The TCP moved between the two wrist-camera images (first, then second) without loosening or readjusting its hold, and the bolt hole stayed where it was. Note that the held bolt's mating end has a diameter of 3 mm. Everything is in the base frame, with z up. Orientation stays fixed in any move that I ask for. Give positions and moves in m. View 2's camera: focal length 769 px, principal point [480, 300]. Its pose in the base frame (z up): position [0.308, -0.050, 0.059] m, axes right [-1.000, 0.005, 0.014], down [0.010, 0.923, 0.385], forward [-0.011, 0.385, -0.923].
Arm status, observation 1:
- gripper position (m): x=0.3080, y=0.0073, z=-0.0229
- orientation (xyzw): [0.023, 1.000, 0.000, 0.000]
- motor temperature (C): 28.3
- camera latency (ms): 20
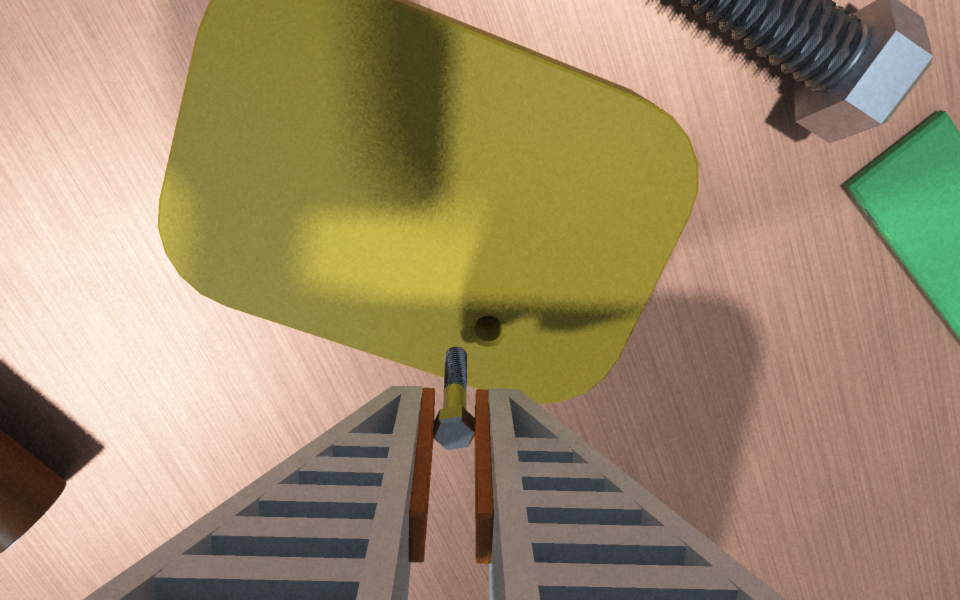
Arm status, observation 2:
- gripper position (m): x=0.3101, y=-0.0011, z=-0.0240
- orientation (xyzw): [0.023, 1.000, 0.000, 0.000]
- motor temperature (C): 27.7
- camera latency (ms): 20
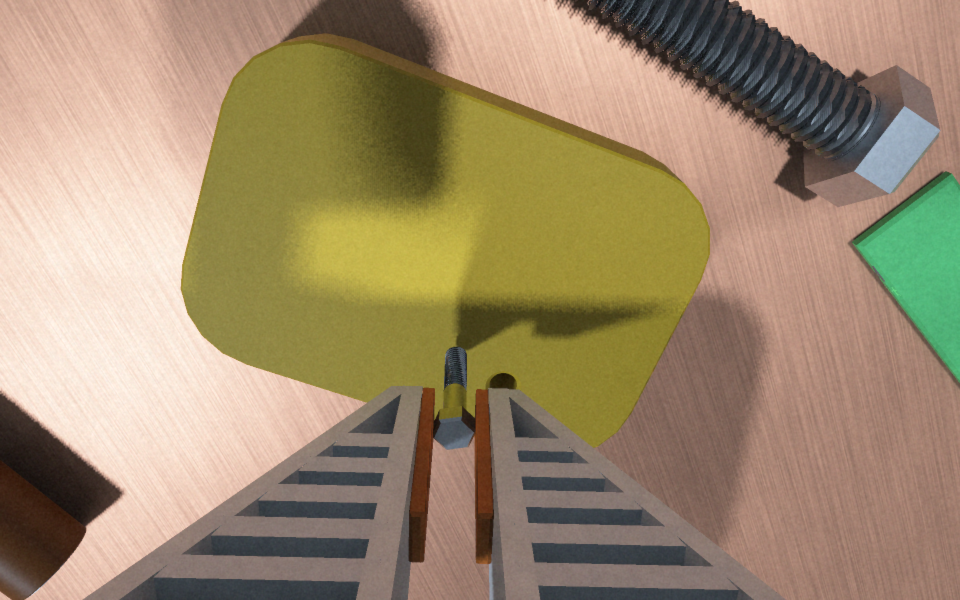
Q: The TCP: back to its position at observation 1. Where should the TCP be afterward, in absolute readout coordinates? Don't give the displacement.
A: x=0.3080, y=0.0073, z=-0.0229
